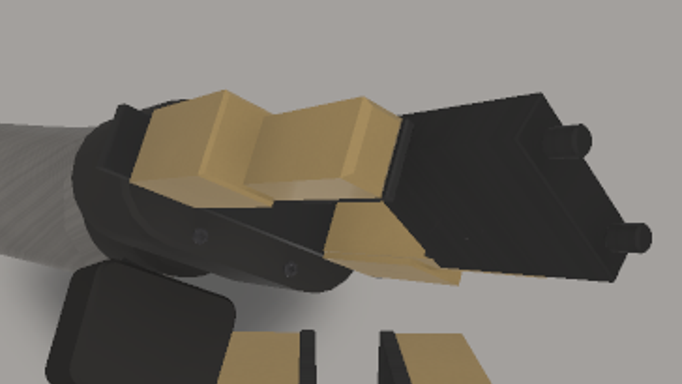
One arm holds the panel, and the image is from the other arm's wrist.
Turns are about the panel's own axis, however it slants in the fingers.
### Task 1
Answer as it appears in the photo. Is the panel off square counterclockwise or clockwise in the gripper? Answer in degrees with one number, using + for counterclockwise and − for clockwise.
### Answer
-21.1

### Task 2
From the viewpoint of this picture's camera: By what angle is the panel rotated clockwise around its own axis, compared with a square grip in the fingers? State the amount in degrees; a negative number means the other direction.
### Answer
21.1

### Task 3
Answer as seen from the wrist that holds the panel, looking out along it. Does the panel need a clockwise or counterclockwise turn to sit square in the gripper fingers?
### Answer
Clockwise

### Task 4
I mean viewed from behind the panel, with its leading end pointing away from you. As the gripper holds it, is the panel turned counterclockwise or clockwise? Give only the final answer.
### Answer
Counterclockwise
